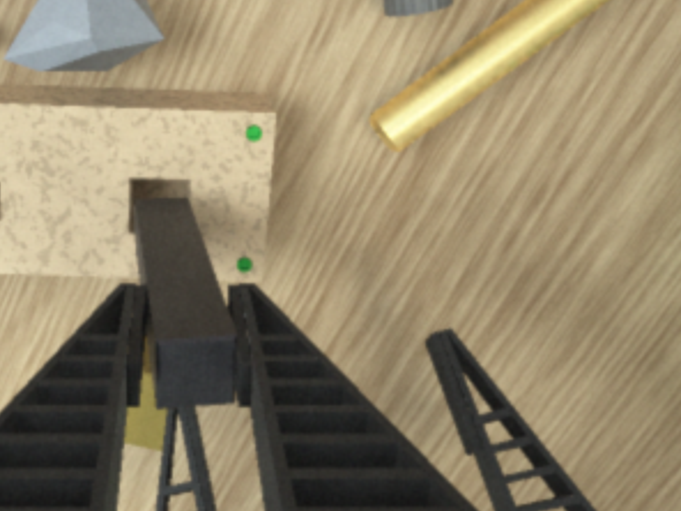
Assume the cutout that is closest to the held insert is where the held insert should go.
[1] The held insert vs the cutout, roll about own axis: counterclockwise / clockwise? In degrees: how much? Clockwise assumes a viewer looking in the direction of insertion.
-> counterclockwise, 2 degrees
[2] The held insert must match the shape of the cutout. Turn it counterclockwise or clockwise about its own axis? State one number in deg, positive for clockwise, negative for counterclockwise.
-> 2
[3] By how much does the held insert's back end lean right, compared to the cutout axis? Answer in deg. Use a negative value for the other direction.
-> 7
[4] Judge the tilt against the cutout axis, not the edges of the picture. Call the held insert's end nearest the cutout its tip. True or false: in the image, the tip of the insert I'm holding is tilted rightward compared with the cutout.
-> False
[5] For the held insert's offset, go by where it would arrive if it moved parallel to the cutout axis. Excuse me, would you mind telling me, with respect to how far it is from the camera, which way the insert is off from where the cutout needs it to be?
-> Too far from the camera
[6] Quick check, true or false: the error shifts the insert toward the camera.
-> False
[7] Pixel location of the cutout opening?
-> (159, 207)
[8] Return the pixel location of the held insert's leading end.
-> (161, 222)
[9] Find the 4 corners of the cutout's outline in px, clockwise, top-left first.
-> (129, 178), (190, 180), (187, 235), (129, 233)
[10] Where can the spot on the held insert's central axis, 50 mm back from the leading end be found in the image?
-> (183, 317)
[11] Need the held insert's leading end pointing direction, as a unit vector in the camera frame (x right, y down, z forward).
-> [-0.11, -0.32, 0.94]
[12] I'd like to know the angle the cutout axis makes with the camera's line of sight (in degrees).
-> 21 degrees
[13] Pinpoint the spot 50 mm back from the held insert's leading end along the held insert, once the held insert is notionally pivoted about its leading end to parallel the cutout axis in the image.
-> (155, 318)
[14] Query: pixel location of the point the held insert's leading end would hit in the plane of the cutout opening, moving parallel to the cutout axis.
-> (161, 215)
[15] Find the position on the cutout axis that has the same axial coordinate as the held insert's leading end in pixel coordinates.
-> (158, 213)
